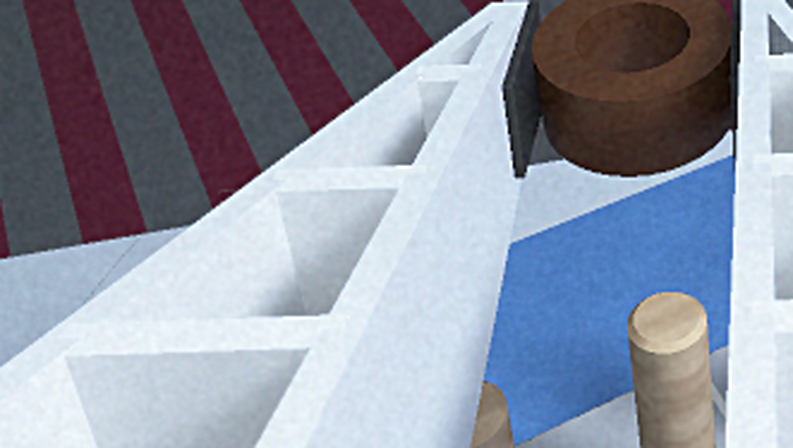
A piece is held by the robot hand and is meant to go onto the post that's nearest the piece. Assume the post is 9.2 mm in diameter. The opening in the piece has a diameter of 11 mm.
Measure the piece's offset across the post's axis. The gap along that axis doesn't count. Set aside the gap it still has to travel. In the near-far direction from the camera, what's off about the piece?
It's too near the camera.

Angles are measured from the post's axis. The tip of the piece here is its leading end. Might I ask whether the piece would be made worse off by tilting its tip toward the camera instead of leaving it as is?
No

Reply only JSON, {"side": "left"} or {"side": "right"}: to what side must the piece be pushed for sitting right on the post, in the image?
{"side": "right"}

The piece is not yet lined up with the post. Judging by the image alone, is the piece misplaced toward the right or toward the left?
Toward the left

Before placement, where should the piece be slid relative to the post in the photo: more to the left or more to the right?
It should be slid more to the right.
